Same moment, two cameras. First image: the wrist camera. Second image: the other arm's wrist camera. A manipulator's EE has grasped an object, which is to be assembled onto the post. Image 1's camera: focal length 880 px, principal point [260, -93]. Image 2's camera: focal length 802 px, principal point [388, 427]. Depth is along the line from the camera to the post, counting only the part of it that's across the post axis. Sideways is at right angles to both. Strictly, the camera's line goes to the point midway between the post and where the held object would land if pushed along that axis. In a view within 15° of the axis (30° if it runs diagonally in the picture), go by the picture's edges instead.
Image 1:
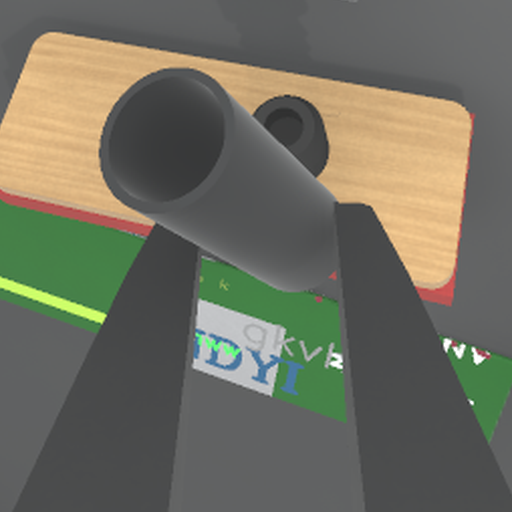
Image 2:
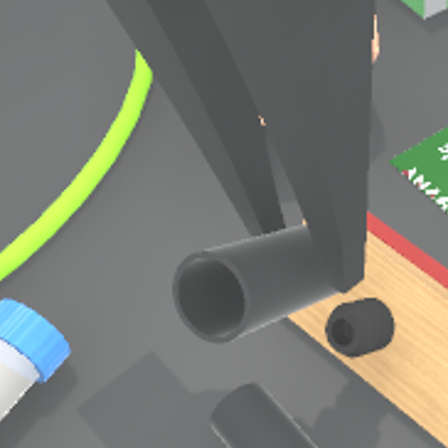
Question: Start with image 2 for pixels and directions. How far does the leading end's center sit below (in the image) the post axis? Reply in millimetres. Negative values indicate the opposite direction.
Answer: -18.3
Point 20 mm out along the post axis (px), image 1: [267, 84]
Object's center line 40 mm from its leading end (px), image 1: [196, 160]
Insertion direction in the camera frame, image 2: [0.56, -0.26, 0.79]

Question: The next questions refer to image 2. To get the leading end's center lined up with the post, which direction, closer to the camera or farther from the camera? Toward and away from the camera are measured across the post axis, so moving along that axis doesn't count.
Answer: Farther

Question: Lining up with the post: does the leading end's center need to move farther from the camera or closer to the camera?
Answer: Farther
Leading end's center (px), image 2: [333, 255]

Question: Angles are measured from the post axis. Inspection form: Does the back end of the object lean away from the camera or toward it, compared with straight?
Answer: The back end leans 9° toward the camera.

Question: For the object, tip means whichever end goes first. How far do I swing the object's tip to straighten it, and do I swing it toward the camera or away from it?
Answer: 9°, toward the camera

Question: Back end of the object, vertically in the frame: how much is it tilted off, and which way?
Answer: 6°, down

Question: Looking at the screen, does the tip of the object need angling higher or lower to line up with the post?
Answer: Lower
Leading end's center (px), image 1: [296, 234]
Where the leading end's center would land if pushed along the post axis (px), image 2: [349, 253]
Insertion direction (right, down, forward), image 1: [0.15, 0.54, 0.83]
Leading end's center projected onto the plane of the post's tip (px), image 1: [300, 243]
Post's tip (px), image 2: [342, 332]
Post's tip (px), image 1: [283, 127]
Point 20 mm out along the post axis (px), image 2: [289, 346]
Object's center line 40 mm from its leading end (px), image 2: [237, 288]
